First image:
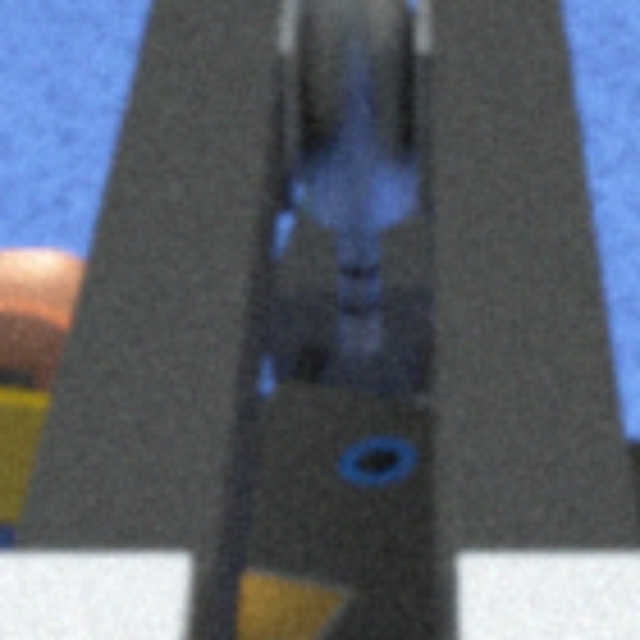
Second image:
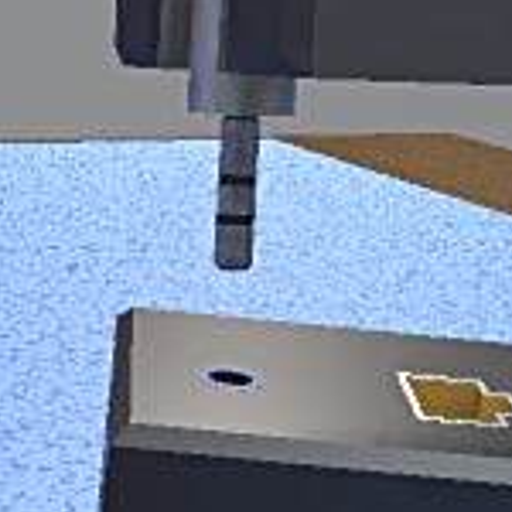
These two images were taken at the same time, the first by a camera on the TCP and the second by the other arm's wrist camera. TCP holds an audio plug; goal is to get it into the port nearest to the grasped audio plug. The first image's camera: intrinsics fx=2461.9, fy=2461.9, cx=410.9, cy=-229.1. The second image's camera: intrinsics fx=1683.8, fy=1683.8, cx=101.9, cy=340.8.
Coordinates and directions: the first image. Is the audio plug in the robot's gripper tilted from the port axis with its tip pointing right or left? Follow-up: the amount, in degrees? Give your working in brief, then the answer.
Tip at x=359, y=348
30 mm back along its center line: x=356, y=26
If it were straight, that would be at x=309, y=28
The difference has a component of 47.5 px right
At about 12.25 px/mm, that's 47.5 / 12.25 = 3.9 mm
Its top leans asin(3.9 / 30) = 7° that way, so its tip points left
Answer: 7° left
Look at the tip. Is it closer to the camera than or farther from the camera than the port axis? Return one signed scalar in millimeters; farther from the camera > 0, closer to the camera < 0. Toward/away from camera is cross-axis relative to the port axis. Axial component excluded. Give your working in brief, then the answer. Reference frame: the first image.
The first image: tip at x=359, y=348, port at x=377, y=461
The second image: tip at x=232, y=270, port at x=230, y=378
Let g be the gap along the axis, d the offset away from the first image's camera, and s the offset to the right in the first image
s ≈ -0.1 mm
In the first image it looks 9.4 mm out along the axis: 0.84 g + 0.55 d = 9.4
In the second image it looks 9.7 mm out along the axis: 0.95 g - 0.18 d + 0.24 s = 9.7
Solving: g = 10.5 mm, d = 1.1 mm
Answer: +1.1
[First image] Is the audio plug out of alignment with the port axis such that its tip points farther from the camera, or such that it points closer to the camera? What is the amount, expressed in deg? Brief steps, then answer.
If it were straight, the audio plug would be seen about 59° from end-on
It's seen about 59° from end-on
Its top leans 59 - 59 = 0°
Answer: 0°
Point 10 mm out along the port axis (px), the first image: x=362, y=360
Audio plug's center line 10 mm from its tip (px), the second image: x=238, y=158
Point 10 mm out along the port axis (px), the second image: x=243, y=273
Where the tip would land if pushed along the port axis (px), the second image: x=219, y=379
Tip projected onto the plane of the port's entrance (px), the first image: x=375, y=453
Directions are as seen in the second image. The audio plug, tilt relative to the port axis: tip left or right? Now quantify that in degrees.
4° right
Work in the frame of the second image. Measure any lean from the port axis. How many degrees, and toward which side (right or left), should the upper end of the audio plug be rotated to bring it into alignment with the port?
4° to the right
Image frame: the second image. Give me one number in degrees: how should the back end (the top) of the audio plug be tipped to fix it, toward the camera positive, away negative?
+6°
